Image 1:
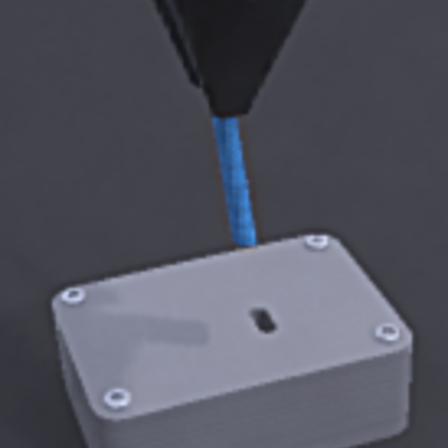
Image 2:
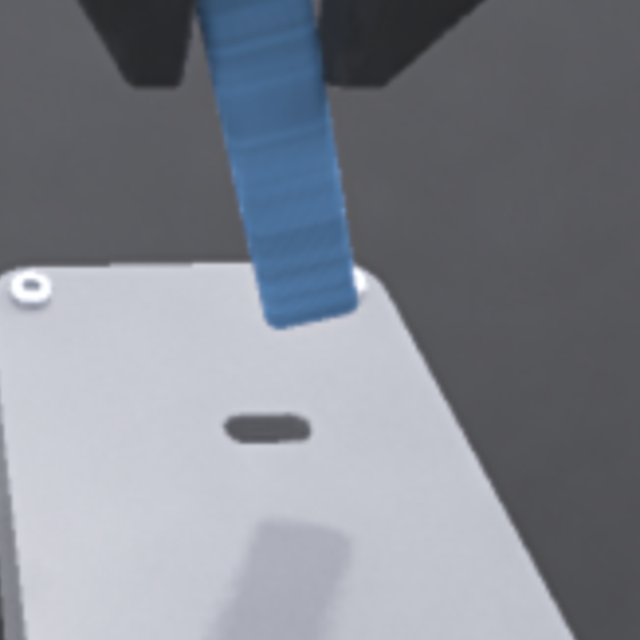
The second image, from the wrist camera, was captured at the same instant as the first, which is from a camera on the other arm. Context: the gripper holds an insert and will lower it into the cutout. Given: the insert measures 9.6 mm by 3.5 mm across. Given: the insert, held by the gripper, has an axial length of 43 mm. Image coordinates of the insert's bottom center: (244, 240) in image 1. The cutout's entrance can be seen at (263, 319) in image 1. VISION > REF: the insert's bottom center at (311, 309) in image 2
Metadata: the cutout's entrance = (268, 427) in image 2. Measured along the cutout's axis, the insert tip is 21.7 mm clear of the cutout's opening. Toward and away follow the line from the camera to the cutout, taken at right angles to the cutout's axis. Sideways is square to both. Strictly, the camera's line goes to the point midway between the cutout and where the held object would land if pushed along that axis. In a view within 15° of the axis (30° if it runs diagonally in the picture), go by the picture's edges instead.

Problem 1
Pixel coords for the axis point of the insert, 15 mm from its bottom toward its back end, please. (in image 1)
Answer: (233, 173)
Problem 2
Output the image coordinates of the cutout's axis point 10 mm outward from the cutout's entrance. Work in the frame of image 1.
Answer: (261, 282)
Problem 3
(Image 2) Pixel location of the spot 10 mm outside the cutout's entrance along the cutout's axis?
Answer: (282, 365)
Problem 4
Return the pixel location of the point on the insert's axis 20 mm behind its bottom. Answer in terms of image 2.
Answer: (283, 163)
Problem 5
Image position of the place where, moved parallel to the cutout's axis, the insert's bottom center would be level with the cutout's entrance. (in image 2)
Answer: (276, 452)
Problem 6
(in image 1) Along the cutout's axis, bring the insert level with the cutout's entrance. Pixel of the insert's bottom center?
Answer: (248, 323)
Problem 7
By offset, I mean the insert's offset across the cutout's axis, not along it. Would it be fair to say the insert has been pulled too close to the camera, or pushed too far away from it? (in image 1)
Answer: pulled
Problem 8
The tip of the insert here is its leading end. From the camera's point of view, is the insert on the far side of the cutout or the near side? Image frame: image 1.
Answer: The near side
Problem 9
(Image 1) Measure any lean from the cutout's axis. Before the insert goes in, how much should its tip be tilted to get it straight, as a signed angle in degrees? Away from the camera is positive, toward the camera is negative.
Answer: +17°
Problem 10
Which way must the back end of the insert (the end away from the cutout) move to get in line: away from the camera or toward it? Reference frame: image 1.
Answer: Toward it
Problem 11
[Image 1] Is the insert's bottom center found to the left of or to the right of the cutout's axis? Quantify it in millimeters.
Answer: 3.4 mm left
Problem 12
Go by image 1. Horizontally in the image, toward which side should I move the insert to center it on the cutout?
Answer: The right.
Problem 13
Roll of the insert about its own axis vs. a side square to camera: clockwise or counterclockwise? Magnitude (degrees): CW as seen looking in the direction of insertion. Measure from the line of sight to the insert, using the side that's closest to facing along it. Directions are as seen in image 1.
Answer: Hard to tell from this view: somewhere between 1° clockwise and 31° counterclockwise. A closer look or another angle would help.
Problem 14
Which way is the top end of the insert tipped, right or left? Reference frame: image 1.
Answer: It's tipped left.
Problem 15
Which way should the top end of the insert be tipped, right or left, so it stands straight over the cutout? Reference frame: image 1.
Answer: It should be tipped right.
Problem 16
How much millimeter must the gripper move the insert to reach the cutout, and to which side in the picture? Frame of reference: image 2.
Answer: 1.5 mm to the left
